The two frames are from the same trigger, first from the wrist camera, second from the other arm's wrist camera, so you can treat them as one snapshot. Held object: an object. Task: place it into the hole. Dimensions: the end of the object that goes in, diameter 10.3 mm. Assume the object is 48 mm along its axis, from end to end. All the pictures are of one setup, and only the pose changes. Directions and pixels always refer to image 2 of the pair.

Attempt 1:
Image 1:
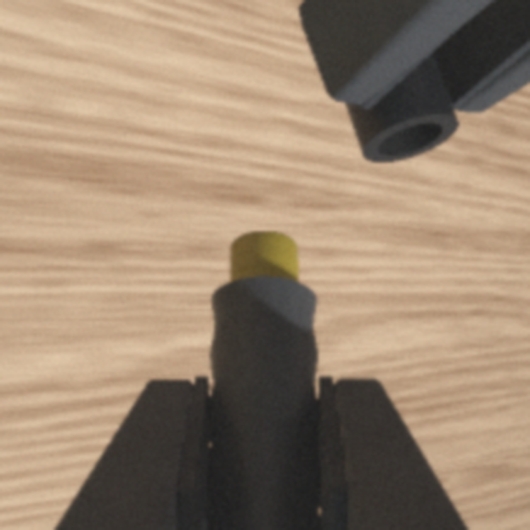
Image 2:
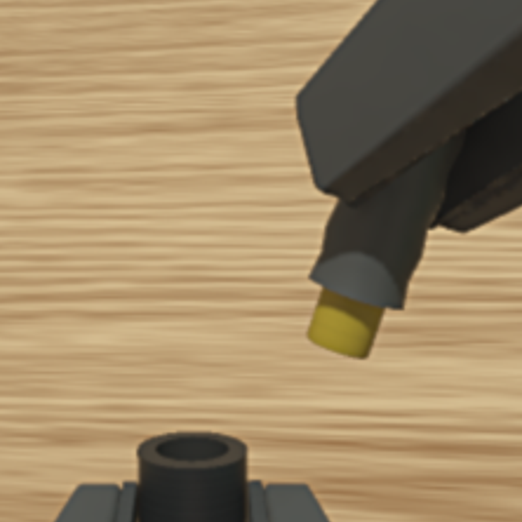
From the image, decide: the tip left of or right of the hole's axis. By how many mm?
right, 21 mm

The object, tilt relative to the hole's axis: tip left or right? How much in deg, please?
left, 18 degrees

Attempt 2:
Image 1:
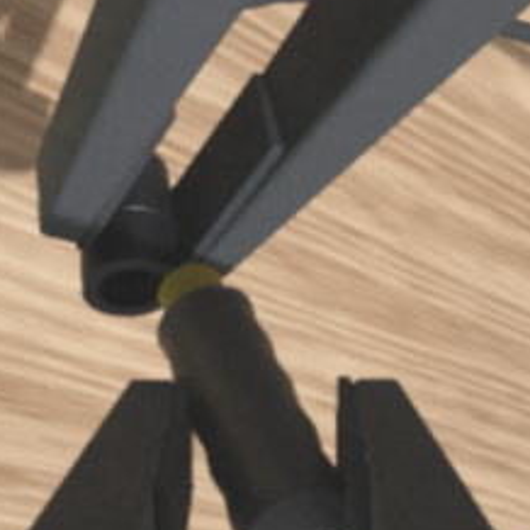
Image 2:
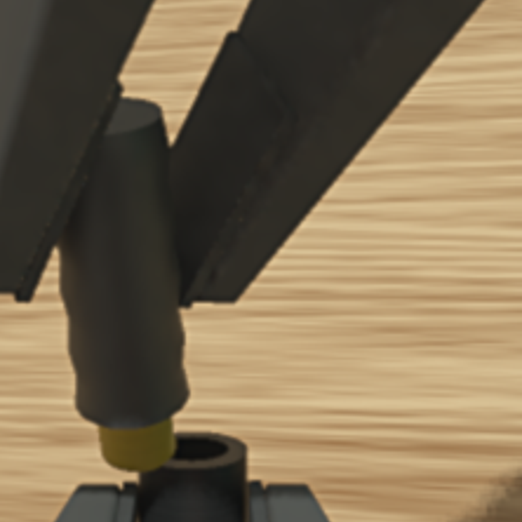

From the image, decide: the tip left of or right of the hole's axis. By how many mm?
left, 8 mm

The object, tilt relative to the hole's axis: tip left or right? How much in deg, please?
right, 4 degrees

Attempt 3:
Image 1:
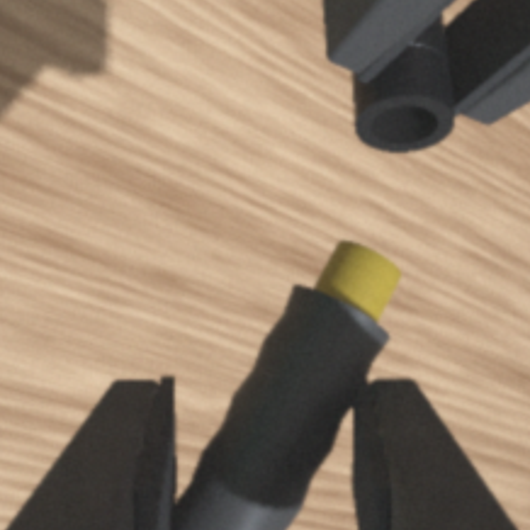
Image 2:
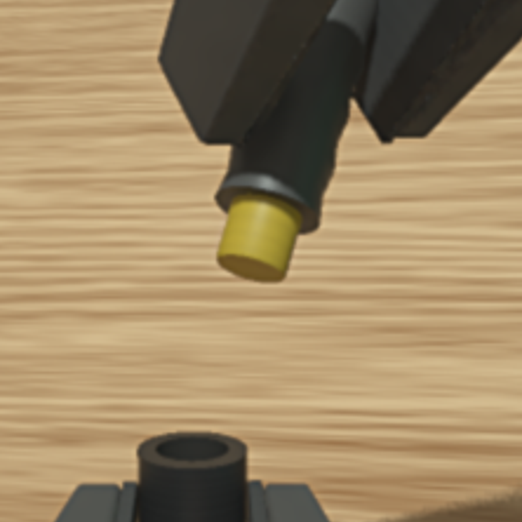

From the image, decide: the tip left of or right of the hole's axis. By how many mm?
right, 8 mm

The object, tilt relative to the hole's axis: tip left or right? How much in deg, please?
left, 16 degrees

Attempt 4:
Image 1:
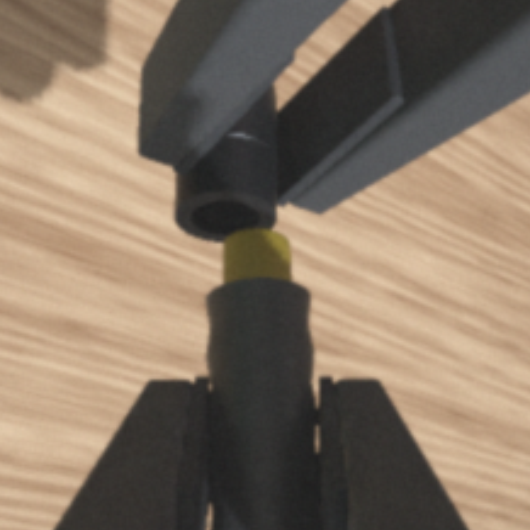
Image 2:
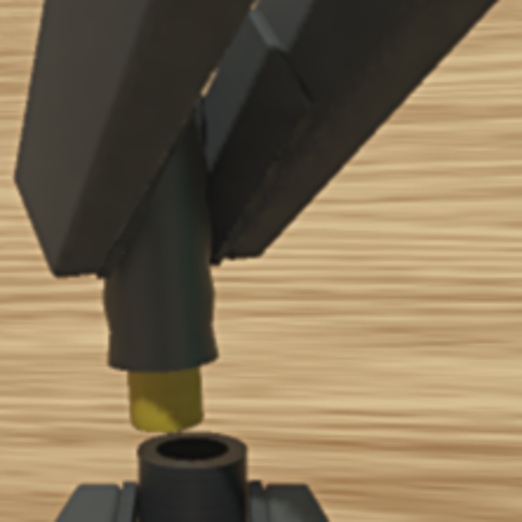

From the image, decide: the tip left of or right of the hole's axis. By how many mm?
left, 3 mm

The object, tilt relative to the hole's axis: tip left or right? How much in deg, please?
right, 3 degrees
